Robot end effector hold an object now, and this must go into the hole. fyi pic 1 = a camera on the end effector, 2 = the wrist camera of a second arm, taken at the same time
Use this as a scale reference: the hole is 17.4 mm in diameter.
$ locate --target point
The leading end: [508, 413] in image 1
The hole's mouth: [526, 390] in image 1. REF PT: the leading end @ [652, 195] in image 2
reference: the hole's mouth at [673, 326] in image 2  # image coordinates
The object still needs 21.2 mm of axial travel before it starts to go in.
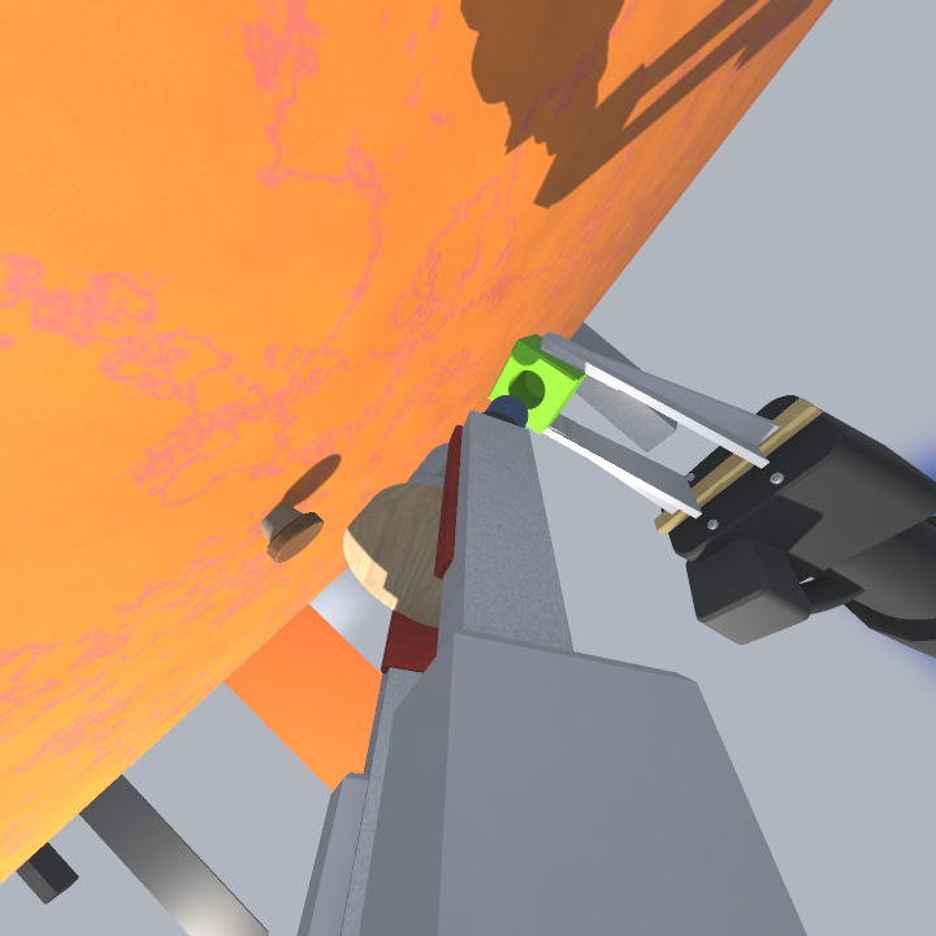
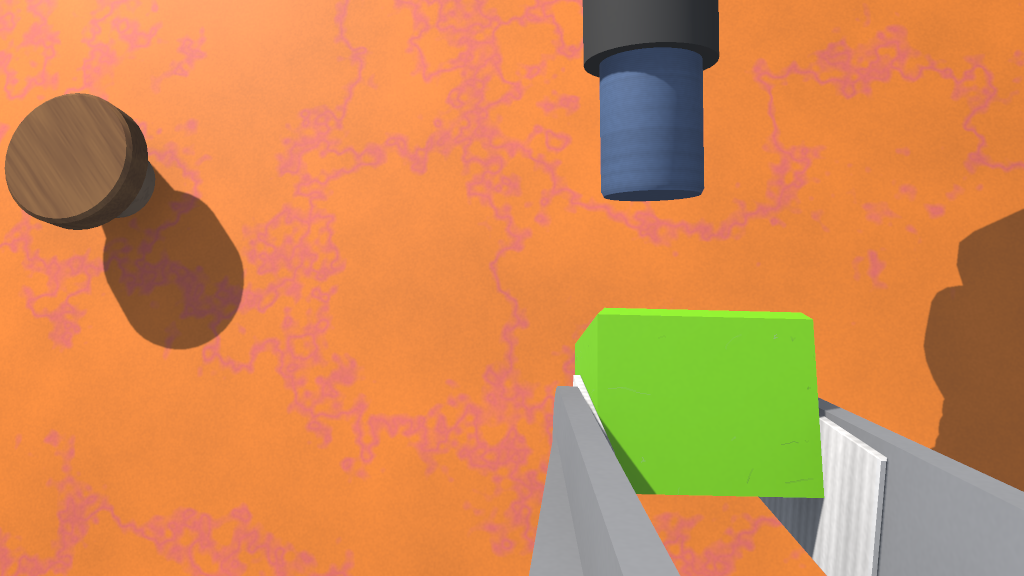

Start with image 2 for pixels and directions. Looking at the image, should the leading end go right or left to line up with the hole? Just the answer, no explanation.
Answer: right
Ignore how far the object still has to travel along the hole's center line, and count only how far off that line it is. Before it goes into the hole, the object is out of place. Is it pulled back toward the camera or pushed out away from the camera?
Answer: Pulled back
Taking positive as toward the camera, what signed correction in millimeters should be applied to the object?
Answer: -4 mm
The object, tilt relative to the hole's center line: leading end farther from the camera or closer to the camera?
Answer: farther
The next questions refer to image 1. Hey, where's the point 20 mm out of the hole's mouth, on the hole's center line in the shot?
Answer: [508, 401]
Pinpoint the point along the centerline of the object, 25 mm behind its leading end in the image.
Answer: [491, 444]
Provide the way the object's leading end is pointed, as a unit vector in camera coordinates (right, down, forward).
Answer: [0.33, -0.55, 0.76]
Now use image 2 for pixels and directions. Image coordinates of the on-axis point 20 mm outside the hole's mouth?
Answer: [670, 208]
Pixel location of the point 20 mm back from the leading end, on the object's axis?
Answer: [650, 73]
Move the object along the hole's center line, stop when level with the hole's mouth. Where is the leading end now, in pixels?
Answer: [654, 323]
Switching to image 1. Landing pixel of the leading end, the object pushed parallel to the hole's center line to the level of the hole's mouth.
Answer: [527, 400]
